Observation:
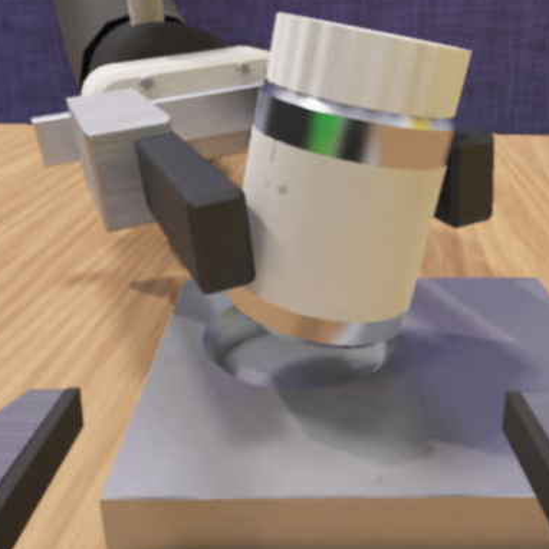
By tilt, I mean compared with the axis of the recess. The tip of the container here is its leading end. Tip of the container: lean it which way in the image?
Right
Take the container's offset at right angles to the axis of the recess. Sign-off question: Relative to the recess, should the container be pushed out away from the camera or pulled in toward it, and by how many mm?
Out away from the camera, 8.8 mm
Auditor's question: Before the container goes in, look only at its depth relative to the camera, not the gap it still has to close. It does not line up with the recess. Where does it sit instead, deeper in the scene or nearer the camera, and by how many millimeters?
Nearer the camera, 8.8 mm
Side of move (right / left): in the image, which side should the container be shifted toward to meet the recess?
Left
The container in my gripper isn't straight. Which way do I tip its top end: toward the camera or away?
Toward the camera.
